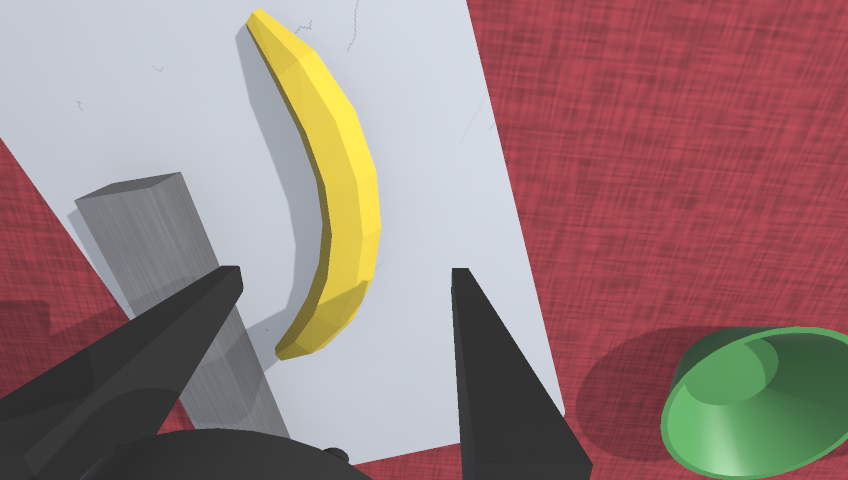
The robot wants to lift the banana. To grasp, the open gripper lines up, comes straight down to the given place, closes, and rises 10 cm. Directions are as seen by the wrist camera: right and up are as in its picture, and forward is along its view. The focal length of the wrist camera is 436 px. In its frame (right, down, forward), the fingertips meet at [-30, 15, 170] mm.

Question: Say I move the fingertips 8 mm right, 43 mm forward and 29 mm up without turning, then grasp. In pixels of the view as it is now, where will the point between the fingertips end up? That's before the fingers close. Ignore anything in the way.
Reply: [378, 212]

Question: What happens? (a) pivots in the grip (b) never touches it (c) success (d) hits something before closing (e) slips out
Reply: c
